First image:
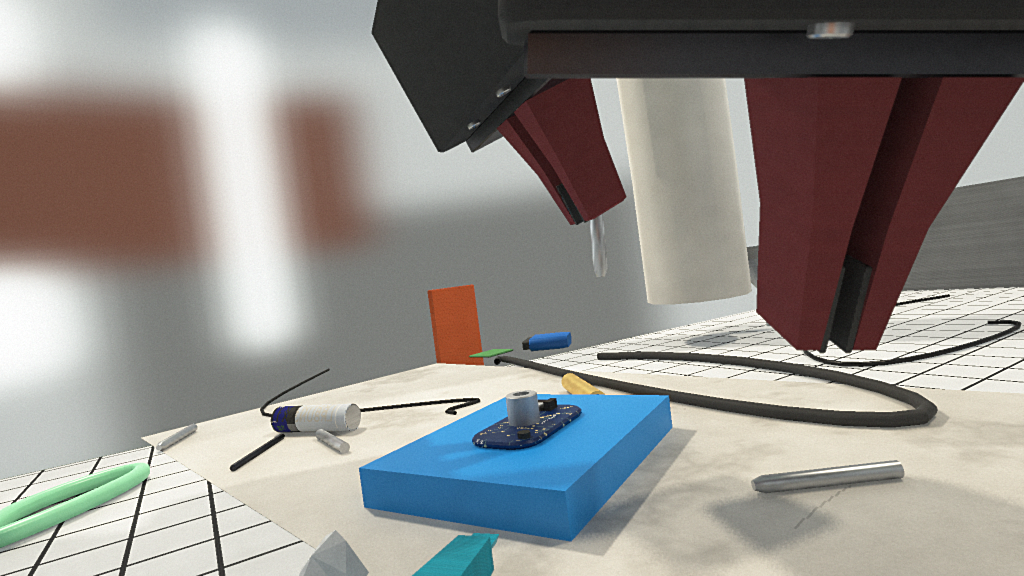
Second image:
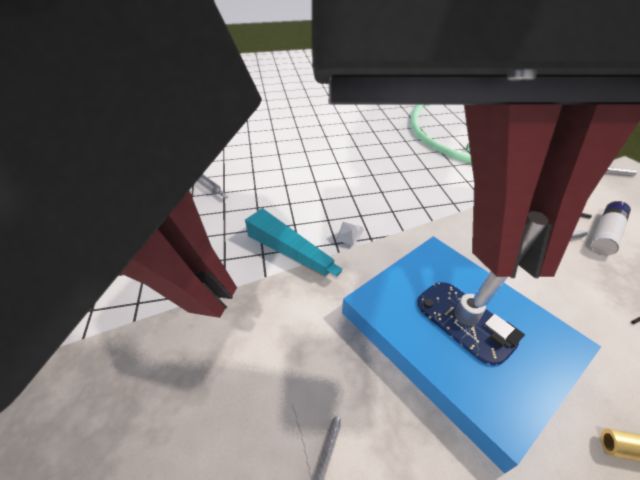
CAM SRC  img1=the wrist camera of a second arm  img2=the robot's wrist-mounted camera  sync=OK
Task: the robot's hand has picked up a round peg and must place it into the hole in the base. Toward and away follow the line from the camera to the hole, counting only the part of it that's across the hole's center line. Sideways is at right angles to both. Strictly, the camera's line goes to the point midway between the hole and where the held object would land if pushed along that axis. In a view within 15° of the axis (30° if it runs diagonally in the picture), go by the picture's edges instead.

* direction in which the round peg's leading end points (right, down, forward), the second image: [-0.03, 0.67, 0.74]
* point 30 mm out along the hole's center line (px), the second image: (495, 261)
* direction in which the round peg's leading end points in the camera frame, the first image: [0.08, 1.00, -0.02]
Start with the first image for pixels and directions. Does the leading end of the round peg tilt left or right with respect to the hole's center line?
left
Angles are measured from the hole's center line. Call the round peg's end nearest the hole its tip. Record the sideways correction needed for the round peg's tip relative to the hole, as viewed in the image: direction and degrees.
Right, 3°
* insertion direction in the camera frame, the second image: [0.00, 0.72, 0.70]
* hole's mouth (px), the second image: (473, 303)
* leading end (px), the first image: (601, 276)
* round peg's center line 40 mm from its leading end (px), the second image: (535, 221)
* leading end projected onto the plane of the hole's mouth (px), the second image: (448, 359)
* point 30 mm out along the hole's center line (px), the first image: (510, 314)
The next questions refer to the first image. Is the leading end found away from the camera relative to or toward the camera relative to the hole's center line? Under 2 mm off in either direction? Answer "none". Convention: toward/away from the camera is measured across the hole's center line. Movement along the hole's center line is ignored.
toward
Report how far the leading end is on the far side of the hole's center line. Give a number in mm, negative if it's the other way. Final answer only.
-7
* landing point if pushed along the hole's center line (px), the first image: (614, 387)
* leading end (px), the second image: (478, 303)
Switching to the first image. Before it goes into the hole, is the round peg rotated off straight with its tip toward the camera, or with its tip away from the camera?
It's rotated with its tip toward the camera.
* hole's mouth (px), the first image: (521, 393)
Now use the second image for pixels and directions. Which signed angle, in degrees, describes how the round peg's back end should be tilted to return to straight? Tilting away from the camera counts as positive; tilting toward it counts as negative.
+2°
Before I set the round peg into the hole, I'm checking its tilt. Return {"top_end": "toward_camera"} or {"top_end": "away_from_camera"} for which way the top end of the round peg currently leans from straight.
{"top_end": "toward_camera"}
